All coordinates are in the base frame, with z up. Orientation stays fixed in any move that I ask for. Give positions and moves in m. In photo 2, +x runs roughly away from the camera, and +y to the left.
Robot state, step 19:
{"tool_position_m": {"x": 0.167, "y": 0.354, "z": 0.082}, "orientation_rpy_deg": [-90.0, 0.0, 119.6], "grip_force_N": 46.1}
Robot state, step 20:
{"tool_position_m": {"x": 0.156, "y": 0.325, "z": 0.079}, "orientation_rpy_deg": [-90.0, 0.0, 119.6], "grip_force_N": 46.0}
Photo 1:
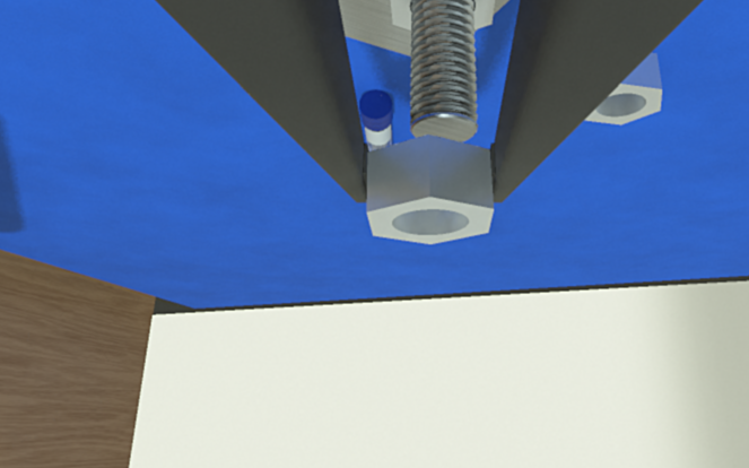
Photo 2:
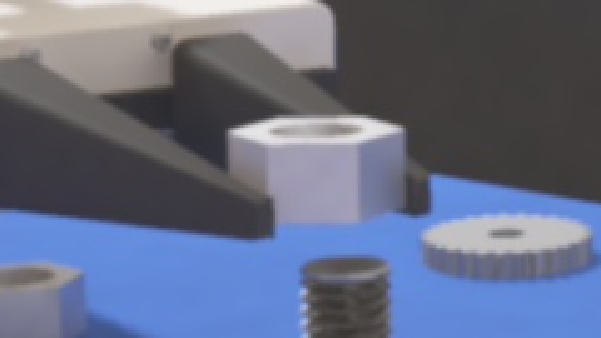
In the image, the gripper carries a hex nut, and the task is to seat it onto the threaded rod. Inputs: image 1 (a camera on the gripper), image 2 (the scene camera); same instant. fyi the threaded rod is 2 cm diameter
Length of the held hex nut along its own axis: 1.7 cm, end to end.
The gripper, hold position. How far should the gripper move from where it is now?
{"x": 0.000, "y": 0.000, "z": 0.000}
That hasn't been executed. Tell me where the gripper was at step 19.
{"x": 0.167, "y": 0.354, "z": 0.082}
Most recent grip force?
46.0 N
